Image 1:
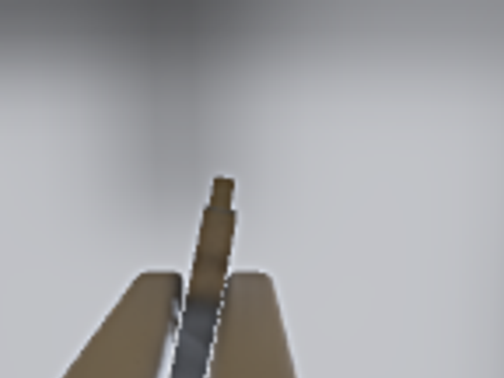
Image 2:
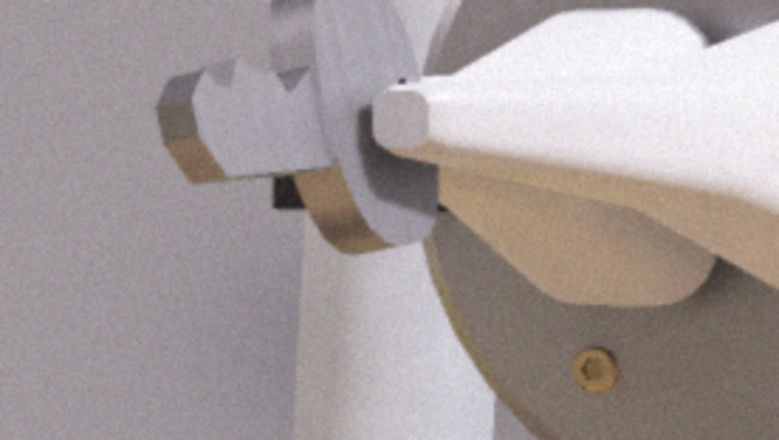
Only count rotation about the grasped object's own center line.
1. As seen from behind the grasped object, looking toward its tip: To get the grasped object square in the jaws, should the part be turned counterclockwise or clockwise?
counterclockwise
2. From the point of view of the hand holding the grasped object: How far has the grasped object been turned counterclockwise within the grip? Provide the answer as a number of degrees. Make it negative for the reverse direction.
-12
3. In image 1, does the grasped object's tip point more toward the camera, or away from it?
away
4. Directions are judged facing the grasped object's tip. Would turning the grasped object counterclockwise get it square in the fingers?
no
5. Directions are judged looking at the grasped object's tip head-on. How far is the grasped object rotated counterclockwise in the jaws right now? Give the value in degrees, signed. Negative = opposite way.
12
